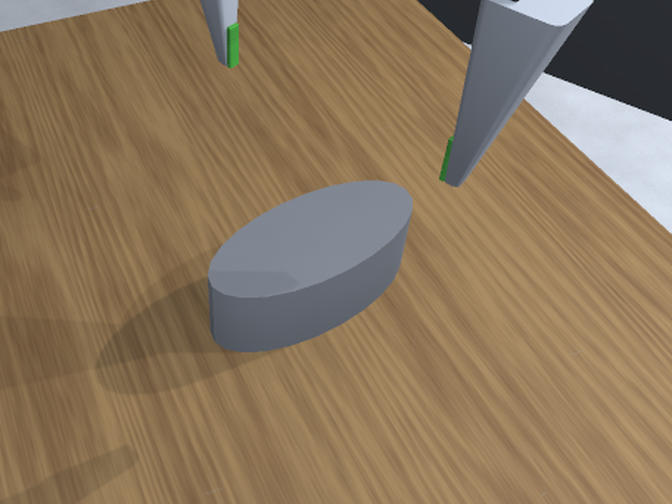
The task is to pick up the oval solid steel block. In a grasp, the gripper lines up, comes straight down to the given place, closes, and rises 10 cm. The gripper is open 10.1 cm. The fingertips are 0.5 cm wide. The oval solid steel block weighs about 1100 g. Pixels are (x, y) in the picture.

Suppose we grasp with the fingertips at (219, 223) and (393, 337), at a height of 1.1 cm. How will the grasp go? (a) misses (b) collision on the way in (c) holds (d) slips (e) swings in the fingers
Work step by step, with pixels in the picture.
Way in: clear.
The fingers overlap it by 2.6 cm from their tips.
Width at the pads: 4.8 cm
Once gripped, the pads press on it about 10° from head-on.
Weight: about 1100 g
Center of mass: (311, 264), 0.4 cm horizontally from the middle of where it's gripped
The pads can hold that.
Answer: c
